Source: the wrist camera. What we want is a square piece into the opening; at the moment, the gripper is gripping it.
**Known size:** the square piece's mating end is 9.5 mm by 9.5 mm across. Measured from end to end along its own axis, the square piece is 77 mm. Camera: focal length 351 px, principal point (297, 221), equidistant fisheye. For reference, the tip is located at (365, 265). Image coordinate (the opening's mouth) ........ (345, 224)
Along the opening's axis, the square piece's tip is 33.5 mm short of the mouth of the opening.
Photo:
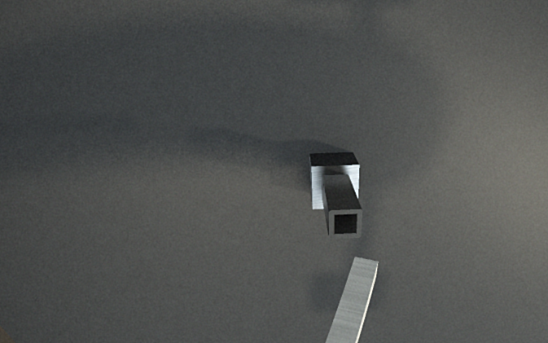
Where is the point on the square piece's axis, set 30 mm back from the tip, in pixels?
(347, 327)

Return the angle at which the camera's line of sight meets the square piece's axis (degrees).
50°

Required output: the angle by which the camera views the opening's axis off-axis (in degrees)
32°

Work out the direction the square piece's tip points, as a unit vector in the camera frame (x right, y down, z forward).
[0.34, -0.65, 0.68]

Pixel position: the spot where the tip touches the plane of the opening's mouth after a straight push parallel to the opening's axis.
(353, 223)

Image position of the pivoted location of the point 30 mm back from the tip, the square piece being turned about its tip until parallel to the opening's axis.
(380, 319)

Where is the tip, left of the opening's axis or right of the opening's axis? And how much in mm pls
right, 3.9 mm

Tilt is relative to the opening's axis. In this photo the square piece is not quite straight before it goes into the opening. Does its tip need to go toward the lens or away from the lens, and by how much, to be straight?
Away from the lens, 6°

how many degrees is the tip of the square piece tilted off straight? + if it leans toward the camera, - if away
+6°
